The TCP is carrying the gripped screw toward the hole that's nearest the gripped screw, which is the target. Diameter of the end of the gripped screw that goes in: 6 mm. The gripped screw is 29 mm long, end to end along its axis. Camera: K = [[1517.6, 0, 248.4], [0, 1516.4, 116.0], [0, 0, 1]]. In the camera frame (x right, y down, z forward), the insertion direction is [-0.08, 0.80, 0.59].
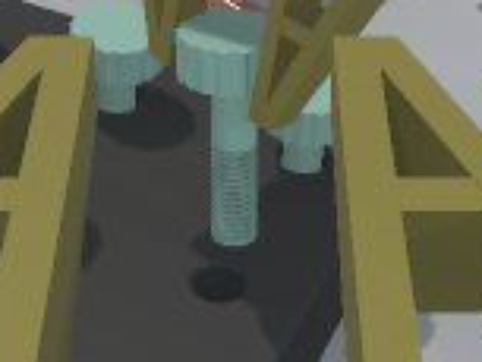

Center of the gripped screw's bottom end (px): (234,235)

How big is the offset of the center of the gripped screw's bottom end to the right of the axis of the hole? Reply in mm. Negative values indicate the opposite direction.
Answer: 1.5

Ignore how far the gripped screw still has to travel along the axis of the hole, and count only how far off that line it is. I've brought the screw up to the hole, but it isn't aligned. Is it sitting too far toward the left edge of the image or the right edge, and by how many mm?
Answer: The right edge, 1.5 mm
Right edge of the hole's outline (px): (246,284)
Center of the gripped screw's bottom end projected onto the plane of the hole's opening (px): (231,269)

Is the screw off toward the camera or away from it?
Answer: away

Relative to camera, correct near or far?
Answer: Near
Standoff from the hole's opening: 6.0 mm
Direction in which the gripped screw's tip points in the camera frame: [0.00, 0.90, 0.43]
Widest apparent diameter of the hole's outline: 55 px
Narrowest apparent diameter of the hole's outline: 37 px
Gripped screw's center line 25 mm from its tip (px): (233,62)

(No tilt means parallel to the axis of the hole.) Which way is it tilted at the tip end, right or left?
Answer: right

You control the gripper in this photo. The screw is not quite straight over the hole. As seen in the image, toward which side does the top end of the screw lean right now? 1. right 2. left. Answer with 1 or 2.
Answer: 2
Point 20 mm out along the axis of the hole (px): (229,164)

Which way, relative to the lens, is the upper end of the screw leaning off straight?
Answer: Away from the lens

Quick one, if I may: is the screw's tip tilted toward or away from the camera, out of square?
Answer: Toward
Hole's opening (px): (218,281)
